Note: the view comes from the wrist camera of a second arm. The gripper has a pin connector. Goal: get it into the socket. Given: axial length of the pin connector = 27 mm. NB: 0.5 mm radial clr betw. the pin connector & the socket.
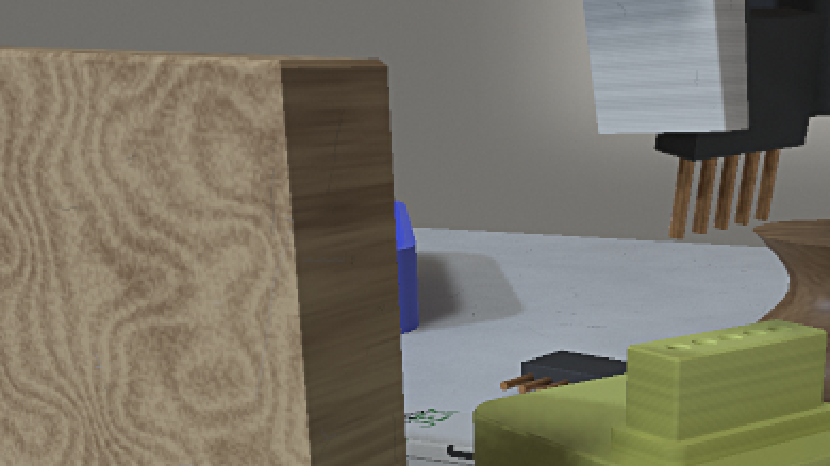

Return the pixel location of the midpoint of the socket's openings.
[730, 337]
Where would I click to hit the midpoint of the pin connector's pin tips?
[720, 227]
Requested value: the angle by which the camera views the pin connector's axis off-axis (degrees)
77°
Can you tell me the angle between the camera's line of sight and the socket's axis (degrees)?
78°
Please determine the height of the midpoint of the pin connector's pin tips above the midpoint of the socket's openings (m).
0.0155 m
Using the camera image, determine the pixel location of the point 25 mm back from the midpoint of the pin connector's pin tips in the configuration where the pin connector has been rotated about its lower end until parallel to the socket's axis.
[728, 27]
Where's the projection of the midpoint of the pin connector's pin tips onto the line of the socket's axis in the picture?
[735, 225]
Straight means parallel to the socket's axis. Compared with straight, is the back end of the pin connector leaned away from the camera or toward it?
Toward the camera
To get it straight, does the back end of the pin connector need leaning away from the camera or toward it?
Away from the camera
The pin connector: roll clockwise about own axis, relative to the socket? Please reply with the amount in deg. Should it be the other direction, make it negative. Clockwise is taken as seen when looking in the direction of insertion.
-11
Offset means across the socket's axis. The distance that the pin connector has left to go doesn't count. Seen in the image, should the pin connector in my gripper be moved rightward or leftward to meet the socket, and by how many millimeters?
Rightward, 2.0 mm
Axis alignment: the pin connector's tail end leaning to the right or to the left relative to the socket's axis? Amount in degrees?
Right, 7°
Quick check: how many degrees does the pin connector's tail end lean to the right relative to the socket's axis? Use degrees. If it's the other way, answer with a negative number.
7
